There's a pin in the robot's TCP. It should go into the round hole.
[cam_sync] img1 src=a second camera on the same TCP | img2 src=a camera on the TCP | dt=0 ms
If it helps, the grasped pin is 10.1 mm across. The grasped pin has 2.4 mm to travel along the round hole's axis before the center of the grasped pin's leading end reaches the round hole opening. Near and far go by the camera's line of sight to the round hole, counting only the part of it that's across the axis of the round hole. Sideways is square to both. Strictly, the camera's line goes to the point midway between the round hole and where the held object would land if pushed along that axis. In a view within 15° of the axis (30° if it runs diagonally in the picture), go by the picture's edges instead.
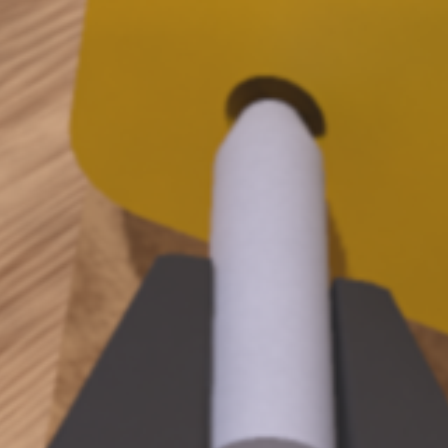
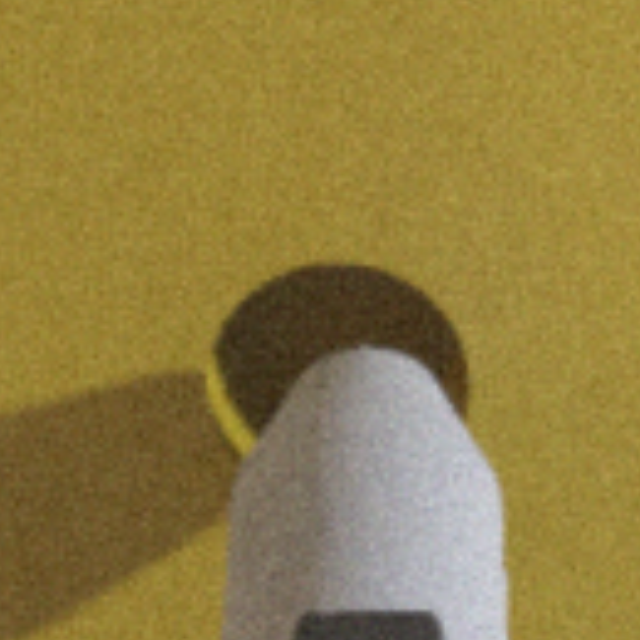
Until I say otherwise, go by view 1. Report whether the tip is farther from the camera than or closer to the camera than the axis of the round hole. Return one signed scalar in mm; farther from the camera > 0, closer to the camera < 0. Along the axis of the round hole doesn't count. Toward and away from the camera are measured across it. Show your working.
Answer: View 1: tip at [269, 125], round hole at [274, 120]
View 2: tip at [366, 407], round hole at [338, 387]
Let g be the gap along the axis, d the offset away from view 1's camera, and s the offset to the right in view 1
s ≈ -0.3 mm
In view 1 it looks 0.6 mm out along the axis: 0.63 g + 0.78 d = 0.6
In view 2 it looks 1.2 mm across the axis (right is positive): -1.0 d - 0.08 s = 1.2
Solving: g = 2.4 mm, d = -1.2 mm
Answer: -1.2

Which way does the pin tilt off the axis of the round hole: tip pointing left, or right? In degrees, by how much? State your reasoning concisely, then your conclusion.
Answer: Tip at [269, 125]
30 mm back along its center line: [268, 369]
If it were straight, that would be at [154, 338]
The difference has a component of 114.4 px right
At about 12.82 px/mm, that's 114.4 / 12.82 = 8.9 mm
Its rear end leans asin(8.9 / 30) = 17° that way, so its tip points left
Answer: left, 17°
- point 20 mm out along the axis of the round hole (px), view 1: [206, 248]
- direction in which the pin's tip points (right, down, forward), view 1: [0.00, -0.63, 0.77]
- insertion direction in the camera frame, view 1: [0.30, -0.55, 0.78]
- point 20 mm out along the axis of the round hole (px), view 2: [324, 602]
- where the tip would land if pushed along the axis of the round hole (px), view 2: [367, 385]
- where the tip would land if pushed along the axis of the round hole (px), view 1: [276, 111]

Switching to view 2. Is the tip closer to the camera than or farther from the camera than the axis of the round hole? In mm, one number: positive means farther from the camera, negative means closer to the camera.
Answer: -0.1

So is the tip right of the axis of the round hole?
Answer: yes

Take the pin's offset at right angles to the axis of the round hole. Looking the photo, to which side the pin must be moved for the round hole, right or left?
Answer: Left
